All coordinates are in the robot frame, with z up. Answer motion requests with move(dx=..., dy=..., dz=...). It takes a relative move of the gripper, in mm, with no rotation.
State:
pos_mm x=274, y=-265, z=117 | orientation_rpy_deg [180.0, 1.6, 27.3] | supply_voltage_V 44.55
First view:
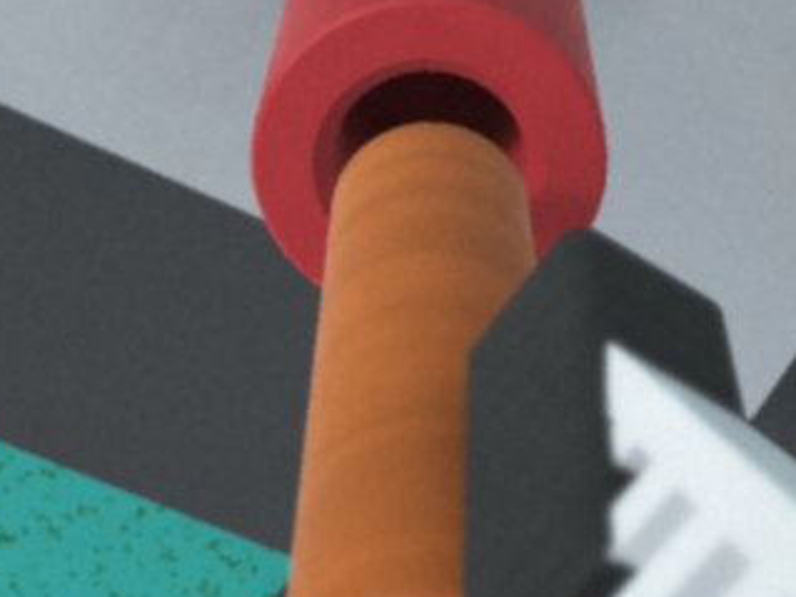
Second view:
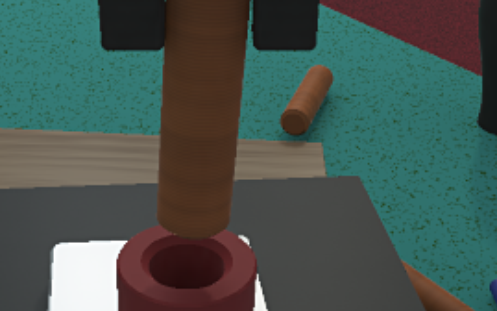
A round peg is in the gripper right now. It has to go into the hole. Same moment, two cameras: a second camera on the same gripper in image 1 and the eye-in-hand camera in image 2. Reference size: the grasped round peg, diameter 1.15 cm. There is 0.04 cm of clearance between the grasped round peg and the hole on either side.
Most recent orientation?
[180.0, 1.6, 27.3]
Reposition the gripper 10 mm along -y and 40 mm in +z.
move(dx=0, dy=-10, dz=40)
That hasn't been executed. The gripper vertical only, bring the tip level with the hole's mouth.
move(dx=0, dy=0, dz=-7)
